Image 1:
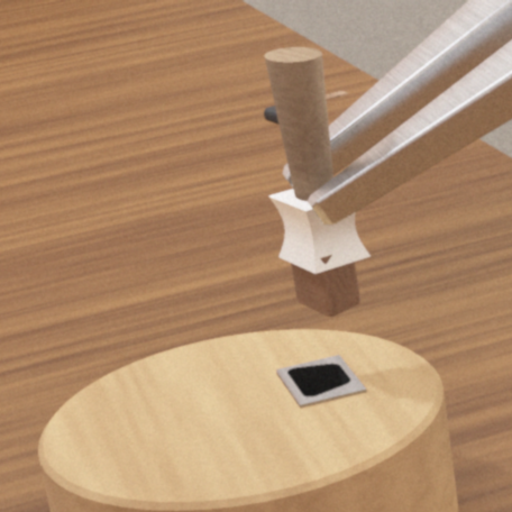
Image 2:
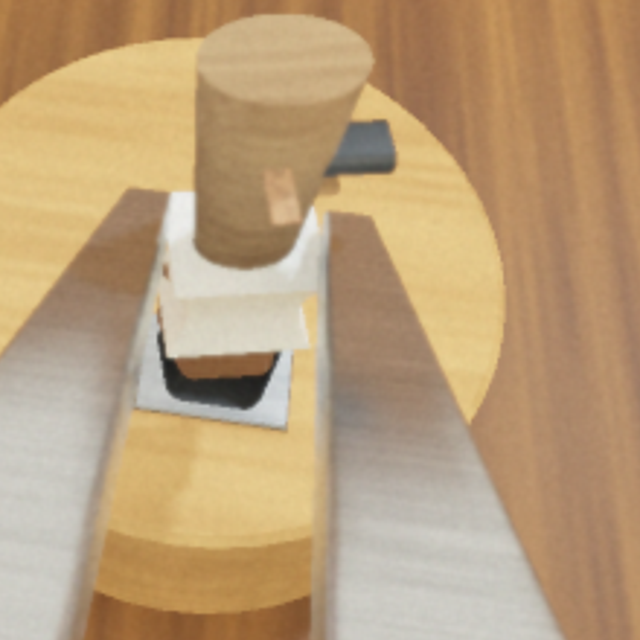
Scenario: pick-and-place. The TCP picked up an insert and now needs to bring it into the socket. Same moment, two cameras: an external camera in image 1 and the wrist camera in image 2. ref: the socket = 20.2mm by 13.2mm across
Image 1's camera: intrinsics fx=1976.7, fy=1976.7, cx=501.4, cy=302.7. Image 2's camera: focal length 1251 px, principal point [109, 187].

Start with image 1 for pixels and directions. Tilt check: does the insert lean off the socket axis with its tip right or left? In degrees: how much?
0°

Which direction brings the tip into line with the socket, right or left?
Left

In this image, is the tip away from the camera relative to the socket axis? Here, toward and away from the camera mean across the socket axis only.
Yes

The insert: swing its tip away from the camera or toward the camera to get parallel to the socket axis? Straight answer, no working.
Away

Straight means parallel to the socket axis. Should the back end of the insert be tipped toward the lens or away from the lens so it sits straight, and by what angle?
Toward the lens, 2°

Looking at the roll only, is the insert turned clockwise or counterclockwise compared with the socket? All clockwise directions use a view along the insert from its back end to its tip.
Counterclockwise

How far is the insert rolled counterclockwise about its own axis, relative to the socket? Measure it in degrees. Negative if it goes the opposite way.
14

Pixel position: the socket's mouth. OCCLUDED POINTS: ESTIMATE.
[320, 378]

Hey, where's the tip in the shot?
[331, 303]

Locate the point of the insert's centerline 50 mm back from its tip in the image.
[301, 108]

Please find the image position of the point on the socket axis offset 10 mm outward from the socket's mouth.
[314, 341]

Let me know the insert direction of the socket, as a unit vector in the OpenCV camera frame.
[0.10, 0.92, 0.37]

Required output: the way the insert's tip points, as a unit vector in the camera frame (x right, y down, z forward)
[0.11, 0.93, 0.34]

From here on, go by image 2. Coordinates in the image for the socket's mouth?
[216, 367]

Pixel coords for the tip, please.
[221, 344]

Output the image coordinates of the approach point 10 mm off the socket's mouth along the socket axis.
[220, 338]

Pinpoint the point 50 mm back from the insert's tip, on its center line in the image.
[267, 136]

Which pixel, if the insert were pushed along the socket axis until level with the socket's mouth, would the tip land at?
[213, 399]

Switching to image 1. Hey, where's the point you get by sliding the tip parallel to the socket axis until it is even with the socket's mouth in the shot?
[341, 372]
